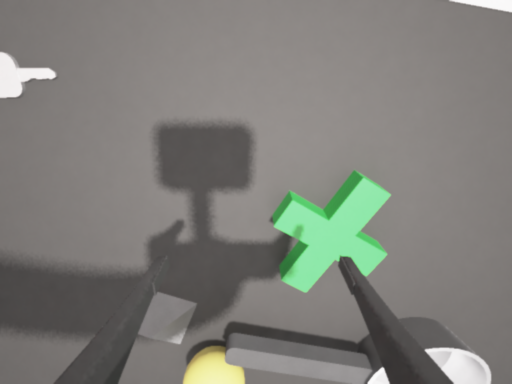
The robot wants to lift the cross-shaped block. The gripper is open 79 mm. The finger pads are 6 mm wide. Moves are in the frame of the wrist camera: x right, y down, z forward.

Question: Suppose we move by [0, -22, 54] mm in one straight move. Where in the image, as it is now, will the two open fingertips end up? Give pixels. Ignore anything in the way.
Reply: [195, 206] and [312, 206]

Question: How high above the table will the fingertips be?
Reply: 25 mm

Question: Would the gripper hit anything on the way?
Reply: No
